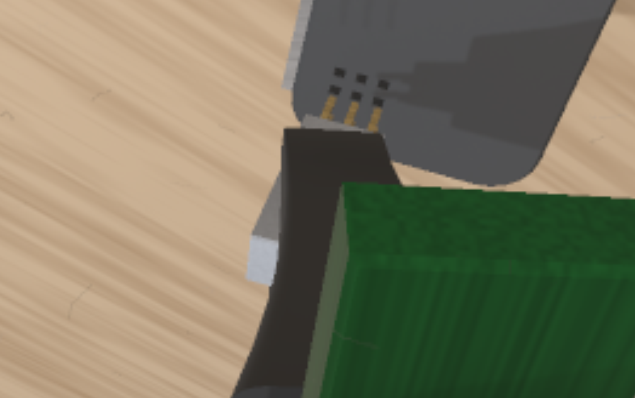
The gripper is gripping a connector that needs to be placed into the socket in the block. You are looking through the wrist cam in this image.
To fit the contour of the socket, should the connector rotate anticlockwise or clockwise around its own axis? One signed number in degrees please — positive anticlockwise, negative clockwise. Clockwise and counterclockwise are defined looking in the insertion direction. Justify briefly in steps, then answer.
Across its tip, its midline runs from (327, 107) to (379, 120)
Matched to the socket, that would run from (328, 105) to (379, 122)
So it's rolled about 5° anticlockwise
Final answer: -5

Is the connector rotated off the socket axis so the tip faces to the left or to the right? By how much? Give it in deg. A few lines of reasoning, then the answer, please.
Tip at (353, 114)
10 mm back along its center line: (337, 155)
If it were straight, that would be at (342, 156)
The difference has a component of 5.2 px to the left
At about 7.08 px/mm, that's 5.2 / 7.08 = 0.7 mm
Its tail end leans asin(0.7 / 10) = 4° that way, so its tip points to the right
Final answer: right, 4°

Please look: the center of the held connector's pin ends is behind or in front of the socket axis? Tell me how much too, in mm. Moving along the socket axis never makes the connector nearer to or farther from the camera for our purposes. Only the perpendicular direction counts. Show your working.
Tip at (353, 114), socket at (359, 88)
Gap along the axis ≈ 6.7 mm
Pushed straight in, it lands at (360, 88)
Its miss has a component of 0.0 px away from the viewer
Scale that way ≈ 5.19 px/mm
Offset = 0.0 / 5.19 = 0.0 mm
Final answer: 0.0 mm
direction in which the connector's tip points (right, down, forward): [0.22, -0.58, 0.79]
